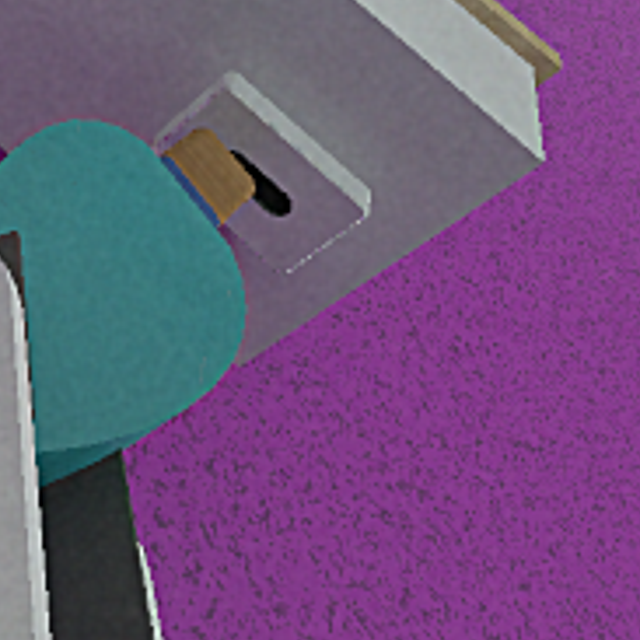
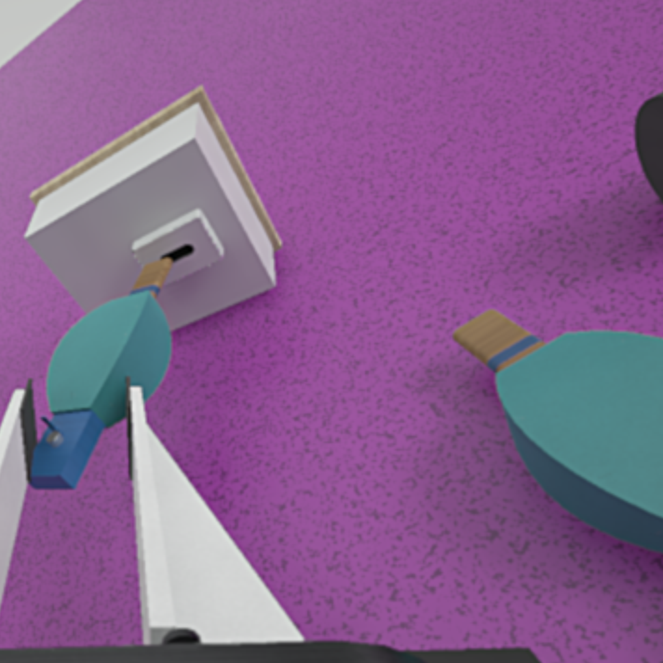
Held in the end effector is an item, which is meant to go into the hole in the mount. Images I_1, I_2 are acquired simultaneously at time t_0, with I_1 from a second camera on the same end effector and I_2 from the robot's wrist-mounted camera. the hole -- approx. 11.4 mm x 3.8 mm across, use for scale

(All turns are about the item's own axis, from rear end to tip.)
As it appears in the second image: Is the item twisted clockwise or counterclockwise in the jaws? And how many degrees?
Counterclockwise, 34 deg

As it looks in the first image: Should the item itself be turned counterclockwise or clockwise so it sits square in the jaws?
Clockwise

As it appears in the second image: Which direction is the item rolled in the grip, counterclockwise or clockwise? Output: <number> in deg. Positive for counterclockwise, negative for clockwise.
34

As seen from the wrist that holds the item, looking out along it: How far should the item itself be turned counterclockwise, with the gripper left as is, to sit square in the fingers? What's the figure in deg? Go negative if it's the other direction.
-34
